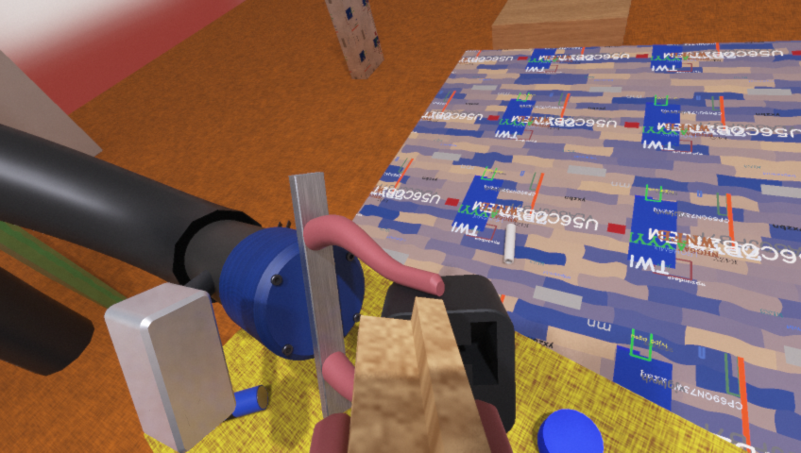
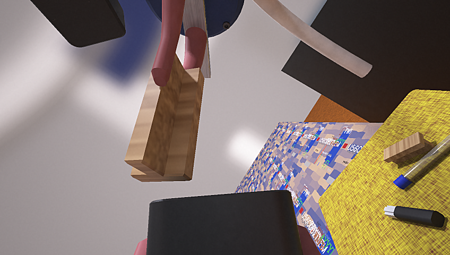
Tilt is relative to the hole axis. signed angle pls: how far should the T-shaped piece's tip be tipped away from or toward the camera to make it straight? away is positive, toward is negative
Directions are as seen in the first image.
+6.9°

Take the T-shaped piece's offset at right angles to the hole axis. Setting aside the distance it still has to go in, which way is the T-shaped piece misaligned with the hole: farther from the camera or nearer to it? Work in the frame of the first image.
Nearer

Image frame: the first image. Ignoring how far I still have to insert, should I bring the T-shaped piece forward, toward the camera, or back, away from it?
I should bring it back.

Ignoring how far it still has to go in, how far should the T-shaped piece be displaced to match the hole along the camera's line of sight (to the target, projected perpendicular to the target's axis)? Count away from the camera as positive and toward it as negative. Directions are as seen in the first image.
+14 mm

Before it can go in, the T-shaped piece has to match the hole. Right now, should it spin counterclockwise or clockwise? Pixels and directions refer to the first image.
counterclockwise

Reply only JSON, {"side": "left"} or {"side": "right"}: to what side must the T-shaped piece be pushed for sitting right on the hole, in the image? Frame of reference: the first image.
{"side": "right"}

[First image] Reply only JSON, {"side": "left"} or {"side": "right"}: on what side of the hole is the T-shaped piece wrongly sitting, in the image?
{"side": "left"}

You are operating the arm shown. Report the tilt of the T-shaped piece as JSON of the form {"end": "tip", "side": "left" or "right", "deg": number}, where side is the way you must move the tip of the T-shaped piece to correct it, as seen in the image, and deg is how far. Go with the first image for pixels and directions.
{"end": "tip", "side": "right", "deg": 6.2}
